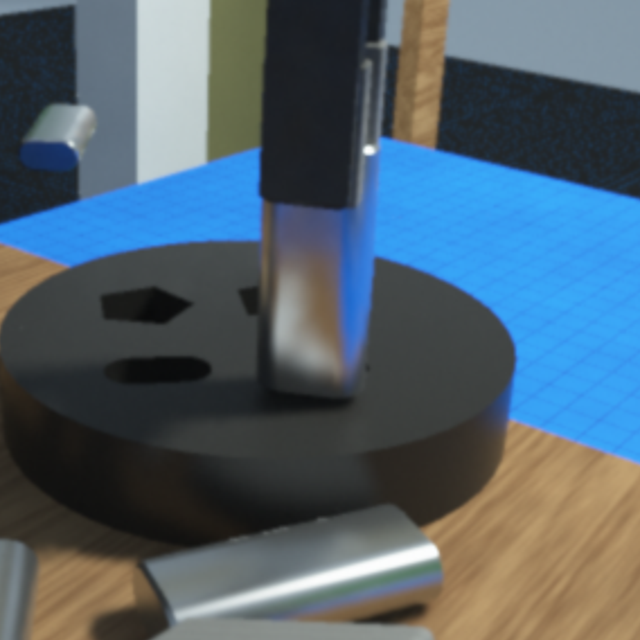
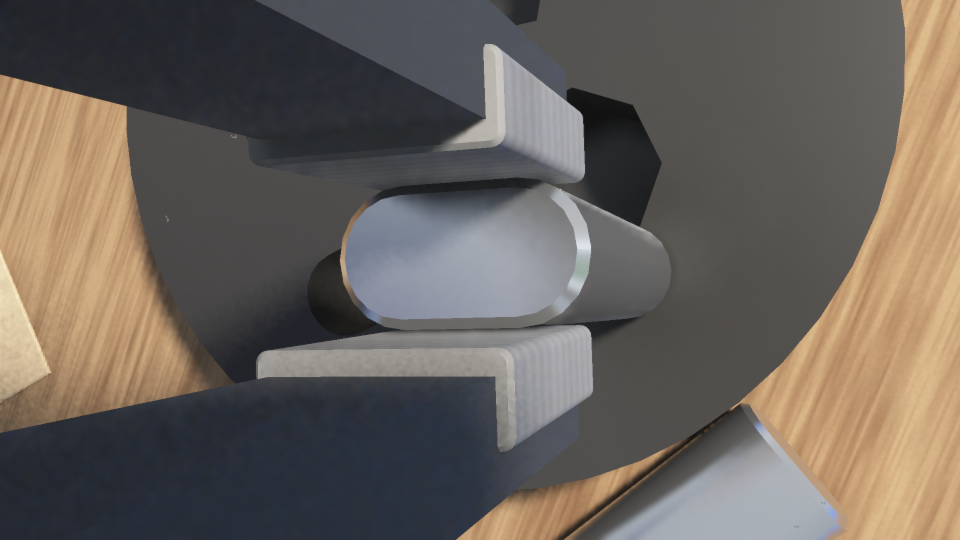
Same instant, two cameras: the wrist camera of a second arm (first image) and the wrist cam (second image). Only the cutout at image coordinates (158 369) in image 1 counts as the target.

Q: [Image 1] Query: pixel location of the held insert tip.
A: (310, 385)
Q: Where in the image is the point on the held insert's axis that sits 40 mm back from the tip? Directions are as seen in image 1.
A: (316, 241)
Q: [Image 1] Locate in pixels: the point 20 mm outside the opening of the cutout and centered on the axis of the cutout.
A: (158, 302)
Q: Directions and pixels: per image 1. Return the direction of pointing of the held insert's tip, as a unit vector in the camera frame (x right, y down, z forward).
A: [-0.03, 0.93, 0.37]
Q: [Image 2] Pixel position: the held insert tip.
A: (588, 273)
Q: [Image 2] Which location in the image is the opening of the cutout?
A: (373, 278)
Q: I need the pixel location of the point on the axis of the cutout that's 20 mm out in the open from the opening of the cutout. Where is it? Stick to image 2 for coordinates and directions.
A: (324, 279)
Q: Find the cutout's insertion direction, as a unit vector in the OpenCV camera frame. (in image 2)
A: [0.31, 0.00, 0.95]
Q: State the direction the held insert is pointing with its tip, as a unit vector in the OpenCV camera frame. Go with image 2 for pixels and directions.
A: [0.33, 0.03, 0.94]
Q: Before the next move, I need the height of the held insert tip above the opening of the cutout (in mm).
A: 2.0 mm
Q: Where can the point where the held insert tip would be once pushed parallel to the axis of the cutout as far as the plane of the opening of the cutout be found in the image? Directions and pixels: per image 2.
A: (590, 273)
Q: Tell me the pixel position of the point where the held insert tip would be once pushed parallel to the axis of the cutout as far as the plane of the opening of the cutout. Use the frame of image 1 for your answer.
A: (309, 392)
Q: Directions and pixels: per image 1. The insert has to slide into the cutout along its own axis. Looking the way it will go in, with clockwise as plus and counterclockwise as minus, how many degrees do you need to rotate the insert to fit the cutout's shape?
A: -24°
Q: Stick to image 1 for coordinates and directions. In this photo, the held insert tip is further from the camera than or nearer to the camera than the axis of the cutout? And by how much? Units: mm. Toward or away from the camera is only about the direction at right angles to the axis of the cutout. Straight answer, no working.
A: Nearer, 10.8 mm
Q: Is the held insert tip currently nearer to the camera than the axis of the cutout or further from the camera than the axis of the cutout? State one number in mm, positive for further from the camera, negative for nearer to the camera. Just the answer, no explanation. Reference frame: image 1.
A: -10.8
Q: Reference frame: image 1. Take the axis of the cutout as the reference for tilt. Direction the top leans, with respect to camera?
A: Away from the camera.
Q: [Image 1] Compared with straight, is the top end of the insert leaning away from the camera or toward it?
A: Away
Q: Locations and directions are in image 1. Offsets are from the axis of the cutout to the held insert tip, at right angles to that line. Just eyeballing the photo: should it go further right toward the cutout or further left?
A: It should go further left.
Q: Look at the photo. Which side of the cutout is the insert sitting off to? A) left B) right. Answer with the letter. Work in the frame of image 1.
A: B
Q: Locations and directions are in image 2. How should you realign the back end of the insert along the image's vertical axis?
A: Tilt it down
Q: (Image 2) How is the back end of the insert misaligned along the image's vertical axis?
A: Tilted up
